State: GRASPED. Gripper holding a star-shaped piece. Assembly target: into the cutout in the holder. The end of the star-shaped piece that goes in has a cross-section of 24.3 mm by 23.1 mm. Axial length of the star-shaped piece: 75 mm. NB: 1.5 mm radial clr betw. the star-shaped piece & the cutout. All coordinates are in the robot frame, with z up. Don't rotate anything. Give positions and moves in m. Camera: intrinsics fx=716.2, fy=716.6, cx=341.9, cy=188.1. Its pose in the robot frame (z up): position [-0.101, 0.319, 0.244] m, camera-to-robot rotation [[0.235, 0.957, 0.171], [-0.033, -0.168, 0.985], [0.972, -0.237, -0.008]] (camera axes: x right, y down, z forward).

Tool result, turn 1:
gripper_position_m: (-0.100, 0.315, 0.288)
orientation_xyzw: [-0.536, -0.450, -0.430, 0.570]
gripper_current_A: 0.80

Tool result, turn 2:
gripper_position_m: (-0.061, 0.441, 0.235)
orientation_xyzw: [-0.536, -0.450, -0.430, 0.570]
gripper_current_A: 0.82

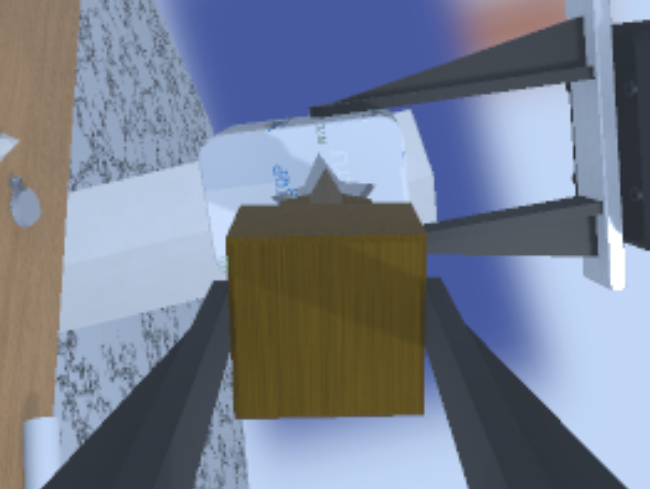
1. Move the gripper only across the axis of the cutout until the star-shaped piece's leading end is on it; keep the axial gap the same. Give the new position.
(-0.060, 0.441, 0.234)
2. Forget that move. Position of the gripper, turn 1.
(-0.100, 0.315, 0.288)
